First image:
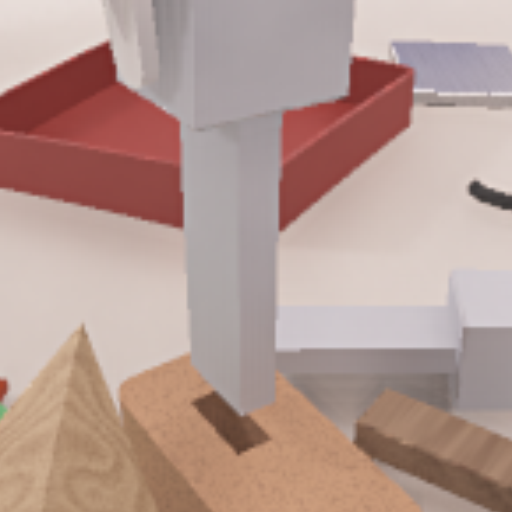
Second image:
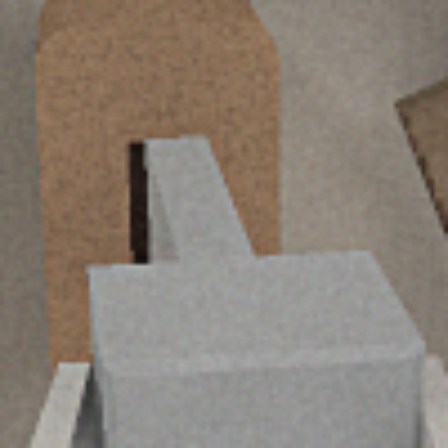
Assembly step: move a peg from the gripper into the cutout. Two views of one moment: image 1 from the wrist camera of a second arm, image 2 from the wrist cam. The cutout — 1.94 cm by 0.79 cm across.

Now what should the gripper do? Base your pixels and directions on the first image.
Swing the peg's back end 2° left, pivoting on its tip. Move the peg 1.0 mm left and 2.8 mm closer to the camera. Then slide it straight in.

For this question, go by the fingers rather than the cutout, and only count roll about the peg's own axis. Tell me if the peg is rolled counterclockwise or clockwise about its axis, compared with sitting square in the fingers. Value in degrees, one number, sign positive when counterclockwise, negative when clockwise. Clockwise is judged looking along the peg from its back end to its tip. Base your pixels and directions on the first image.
0
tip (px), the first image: [232, 382]
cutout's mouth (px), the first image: [230, 419]
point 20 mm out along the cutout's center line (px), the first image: [223, 338]
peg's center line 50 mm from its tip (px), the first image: [228, 148]
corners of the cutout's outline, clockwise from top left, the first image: [189, 401], [222, 387], [272, 438], [237, 454]
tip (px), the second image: [178, 211]
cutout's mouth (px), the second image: [159, 212]
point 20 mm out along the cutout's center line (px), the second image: [167, 255]
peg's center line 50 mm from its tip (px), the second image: [220, 348]
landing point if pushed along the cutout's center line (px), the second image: [175, 196]
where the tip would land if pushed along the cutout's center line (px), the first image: [234, 410]

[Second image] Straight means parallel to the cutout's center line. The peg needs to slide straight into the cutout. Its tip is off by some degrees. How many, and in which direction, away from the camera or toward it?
2 degrees, toward the camera.

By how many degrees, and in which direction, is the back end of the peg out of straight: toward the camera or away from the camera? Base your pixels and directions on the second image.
2°, away from the camera
